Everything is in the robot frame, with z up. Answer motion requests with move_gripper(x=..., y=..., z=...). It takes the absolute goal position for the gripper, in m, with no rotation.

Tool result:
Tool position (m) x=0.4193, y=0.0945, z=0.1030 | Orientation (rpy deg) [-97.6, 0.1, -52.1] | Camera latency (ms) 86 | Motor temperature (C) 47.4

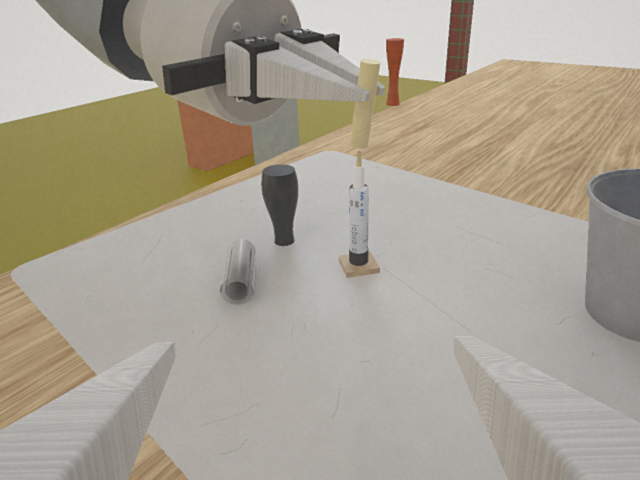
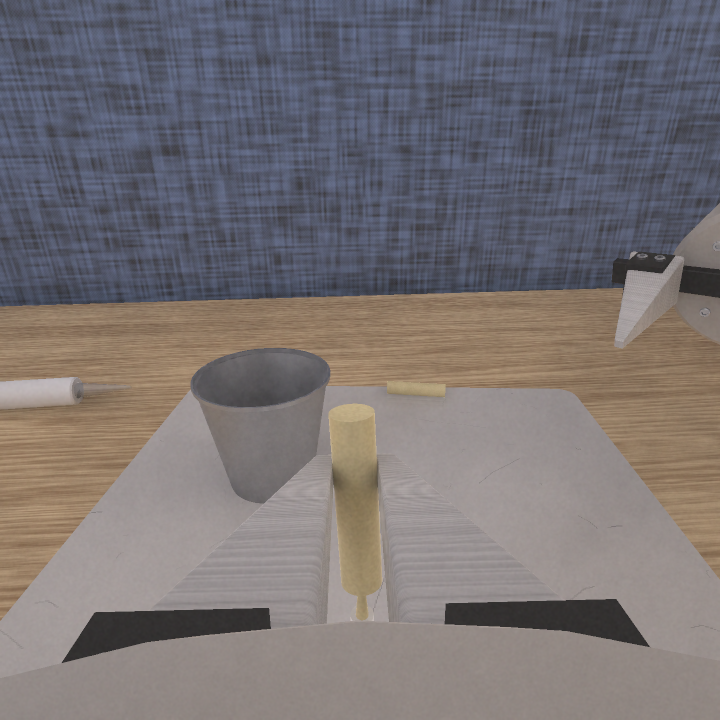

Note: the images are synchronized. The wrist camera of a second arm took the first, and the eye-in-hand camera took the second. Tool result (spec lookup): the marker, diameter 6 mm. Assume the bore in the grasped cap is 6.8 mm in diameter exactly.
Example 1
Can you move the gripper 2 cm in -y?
move_gripper(x=0.4193, y=0.0745, z=0.1030)

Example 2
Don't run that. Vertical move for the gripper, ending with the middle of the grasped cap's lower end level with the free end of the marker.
move_gripper(x=0.4193, y=0.0945, z=0.0999)
